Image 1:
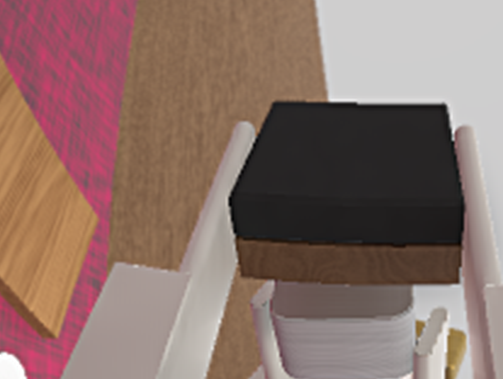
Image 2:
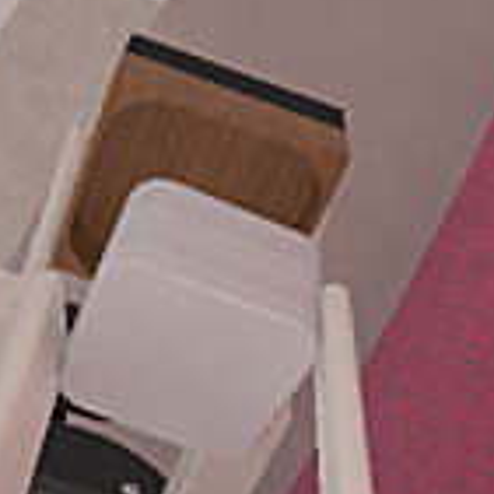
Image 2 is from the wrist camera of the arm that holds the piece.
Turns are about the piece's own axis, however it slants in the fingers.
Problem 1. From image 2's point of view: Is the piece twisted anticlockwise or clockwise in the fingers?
clockwise

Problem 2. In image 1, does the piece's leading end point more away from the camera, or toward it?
toward

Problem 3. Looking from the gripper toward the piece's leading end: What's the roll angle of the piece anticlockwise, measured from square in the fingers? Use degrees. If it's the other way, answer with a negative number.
-22

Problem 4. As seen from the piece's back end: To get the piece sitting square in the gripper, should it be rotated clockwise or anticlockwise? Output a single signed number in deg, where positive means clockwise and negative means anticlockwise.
-22

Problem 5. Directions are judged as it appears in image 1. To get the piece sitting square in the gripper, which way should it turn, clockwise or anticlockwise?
clockwise
